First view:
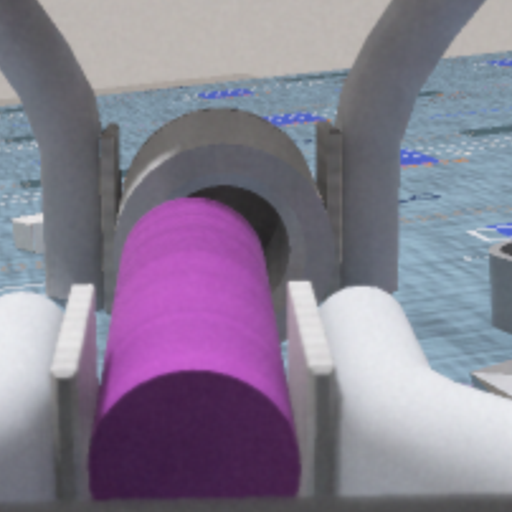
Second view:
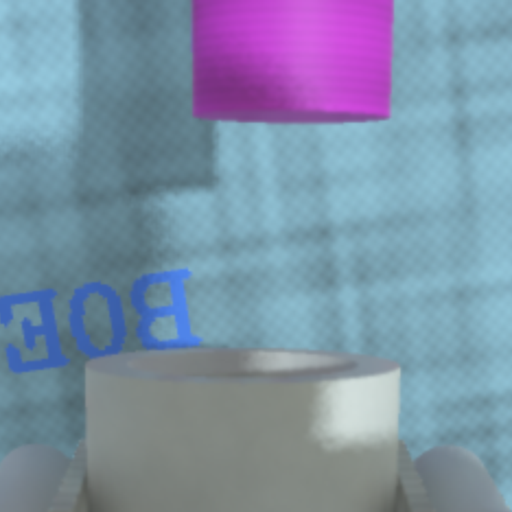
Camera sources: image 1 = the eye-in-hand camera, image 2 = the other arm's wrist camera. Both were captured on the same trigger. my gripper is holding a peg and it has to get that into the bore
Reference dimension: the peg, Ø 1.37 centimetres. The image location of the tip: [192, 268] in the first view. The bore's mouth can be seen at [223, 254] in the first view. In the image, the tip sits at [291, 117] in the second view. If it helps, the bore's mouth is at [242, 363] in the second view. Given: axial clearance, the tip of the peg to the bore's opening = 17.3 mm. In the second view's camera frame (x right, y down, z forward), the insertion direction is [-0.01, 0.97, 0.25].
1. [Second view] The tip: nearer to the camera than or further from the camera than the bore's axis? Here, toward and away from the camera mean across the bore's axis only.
Nearer
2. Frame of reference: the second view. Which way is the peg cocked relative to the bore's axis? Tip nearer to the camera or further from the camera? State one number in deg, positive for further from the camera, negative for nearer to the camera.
0
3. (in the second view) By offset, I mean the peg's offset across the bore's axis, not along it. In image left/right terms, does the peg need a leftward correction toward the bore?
Yes
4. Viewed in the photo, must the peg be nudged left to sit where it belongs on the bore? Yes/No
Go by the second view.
Yes
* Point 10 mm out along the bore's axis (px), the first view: [226, 278]
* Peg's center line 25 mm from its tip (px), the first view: [193, 348]
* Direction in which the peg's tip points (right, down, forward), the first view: [-0.01, -0.36, 0.93]
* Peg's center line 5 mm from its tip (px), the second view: [292, 40]
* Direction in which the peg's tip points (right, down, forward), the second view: [-0.01, 0.97, 0.24]
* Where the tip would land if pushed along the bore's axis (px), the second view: [288, 368]
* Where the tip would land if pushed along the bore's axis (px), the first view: [191, 227]
